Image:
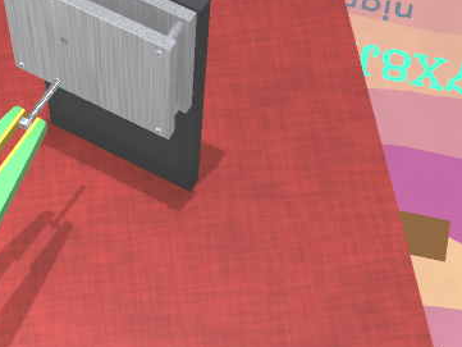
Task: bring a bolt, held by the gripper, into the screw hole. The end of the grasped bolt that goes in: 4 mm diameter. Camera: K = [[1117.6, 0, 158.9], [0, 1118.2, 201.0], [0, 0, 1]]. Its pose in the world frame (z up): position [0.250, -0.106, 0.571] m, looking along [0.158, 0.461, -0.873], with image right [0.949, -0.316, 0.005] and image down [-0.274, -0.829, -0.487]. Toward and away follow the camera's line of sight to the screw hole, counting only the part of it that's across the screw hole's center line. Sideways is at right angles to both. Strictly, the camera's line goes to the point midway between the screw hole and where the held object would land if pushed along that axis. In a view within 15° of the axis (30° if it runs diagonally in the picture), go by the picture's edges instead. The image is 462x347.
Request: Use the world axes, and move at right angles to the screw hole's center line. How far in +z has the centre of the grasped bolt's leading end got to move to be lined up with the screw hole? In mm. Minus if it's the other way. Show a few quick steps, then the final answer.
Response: Move right ≈ -10.1 mm, along [0.61, -0.68, -0.41]
Move away from the camera ≈ -6.7 mm, along [-0.28, 0.31, -0.91]
z: -10.1 × -0.41 + -6.7 × -0.91 = 10.2 mm
Answer: 10.2
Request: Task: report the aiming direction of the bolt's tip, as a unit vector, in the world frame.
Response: [0.77, 0.62, 0.12]
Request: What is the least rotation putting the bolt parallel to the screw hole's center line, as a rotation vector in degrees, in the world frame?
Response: [-4, 5, 3]
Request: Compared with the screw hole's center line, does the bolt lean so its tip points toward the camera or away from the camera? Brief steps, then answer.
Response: Tip at (58, 80)
30 mm back along its center line: (25, 124)
If it were straight, that would be at (27, 122)
The difference has a component of 3.1 px away from the camera
At about 0.82 px/mm, that's 3.1 / 0.82 = 3.8 mm
Its tail end leans asin(3.8 / 30) = 7° that way, so its tip points toward the camera
Answer: toward
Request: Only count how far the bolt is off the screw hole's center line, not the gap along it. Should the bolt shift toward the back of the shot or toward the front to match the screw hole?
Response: Toward the front
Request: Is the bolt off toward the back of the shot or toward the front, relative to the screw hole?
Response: Toward the back
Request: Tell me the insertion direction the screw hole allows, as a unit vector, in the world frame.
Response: [0.74, 0.67, 0.00]
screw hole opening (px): (63, 41)
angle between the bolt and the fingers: 0 degrees
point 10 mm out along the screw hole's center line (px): (53, 54)
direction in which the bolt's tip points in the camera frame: [0.54, -0.78, 0.31]
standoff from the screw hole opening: 16.6 mm
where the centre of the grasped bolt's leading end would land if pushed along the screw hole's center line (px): (75, 57)
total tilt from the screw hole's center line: 7 degrees
